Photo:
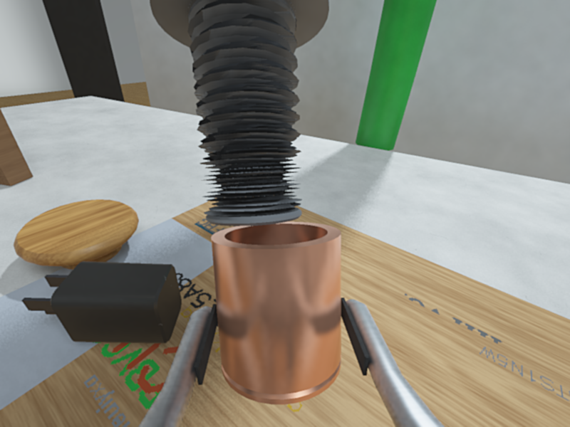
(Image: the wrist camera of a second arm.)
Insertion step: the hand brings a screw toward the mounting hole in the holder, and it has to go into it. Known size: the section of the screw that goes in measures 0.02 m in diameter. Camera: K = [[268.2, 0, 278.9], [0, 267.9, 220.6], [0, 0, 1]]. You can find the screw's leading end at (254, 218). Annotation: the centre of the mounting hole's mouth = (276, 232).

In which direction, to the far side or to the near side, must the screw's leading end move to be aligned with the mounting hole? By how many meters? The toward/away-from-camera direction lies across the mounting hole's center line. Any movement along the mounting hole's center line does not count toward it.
far side, 0.0009 m

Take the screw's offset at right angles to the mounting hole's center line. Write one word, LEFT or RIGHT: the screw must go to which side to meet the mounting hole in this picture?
RIGHT

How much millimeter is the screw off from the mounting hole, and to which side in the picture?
4.3 mm to the left

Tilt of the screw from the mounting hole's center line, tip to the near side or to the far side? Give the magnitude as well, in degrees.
0 deg
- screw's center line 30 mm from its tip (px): (245, 59)
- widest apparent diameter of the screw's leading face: 90 px
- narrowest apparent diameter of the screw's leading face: 13 px
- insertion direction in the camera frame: [0.04, 0.99, 0.16]
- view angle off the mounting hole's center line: 78 deg
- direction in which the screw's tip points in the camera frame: [0.04, 0.99, 0.15]

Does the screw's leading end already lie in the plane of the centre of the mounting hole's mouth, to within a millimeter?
no
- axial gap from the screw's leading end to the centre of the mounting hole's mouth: 0.0033 m
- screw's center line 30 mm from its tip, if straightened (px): (246, 59)
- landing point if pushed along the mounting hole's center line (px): (255, 234)
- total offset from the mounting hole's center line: 0.0044 m
